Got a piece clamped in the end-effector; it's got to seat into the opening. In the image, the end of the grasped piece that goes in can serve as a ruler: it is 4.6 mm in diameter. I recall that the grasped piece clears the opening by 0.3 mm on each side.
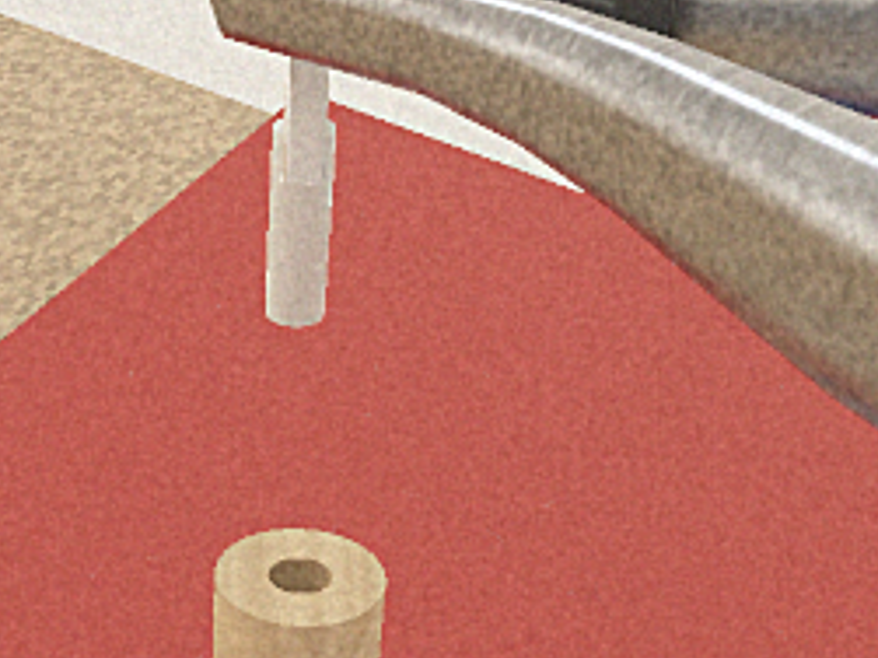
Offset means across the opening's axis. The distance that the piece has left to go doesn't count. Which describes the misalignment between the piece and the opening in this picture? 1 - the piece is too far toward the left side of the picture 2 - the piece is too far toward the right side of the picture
1
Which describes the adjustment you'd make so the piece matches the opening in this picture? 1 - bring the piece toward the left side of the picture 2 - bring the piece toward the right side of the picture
2
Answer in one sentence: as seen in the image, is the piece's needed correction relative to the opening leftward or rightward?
Its needed correction is rightward.
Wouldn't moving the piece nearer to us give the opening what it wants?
Yes
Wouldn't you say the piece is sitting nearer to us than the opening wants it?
No
